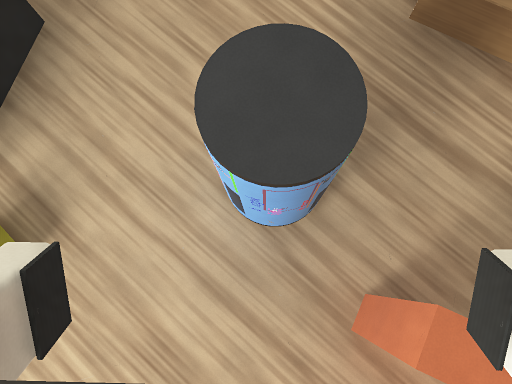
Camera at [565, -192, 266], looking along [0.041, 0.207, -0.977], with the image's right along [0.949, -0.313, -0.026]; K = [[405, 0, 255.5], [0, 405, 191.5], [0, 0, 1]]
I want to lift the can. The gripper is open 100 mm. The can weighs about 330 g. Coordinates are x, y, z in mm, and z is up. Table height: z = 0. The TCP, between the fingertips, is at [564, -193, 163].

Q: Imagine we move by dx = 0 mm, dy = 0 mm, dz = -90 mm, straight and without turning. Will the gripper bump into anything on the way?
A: Yes

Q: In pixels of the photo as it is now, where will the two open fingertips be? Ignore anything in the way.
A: [159, 280] and [375, 284]

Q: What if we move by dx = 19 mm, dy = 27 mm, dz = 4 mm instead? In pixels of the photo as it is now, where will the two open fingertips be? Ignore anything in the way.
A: [106, 154] and [504, 157]

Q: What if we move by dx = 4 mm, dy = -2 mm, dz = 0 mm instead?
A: [83, 286] and [491, 294]
